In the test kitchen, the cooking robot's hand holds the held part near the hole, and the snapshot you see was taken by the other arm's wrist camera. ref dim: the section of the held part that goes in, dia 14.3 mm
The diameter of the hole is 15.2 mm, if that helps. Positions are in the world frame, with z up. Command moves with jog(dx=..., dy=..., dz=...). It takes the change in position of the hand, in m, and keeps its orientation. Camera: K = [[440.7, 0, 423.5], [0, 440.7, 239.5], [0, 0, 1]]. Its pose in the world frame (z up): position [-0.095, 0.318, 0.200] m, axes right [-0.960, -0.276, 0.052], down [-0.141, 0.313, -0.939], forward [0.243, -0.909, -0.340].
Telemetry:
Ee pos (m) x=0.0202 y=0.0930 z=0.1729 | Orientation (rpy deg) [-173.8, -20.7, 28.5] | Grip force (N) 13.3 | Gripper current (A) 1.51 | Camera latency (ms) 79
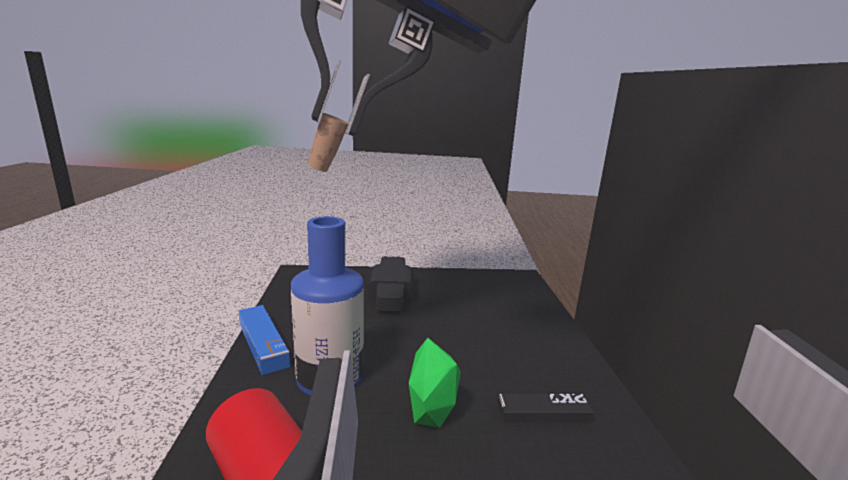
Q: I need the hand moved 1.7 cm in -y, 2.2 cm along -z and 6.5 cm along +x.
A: jog(dx=0.0650, dy=-0.0170, dz=-0.0220)

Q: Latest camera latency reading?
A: 79 ms
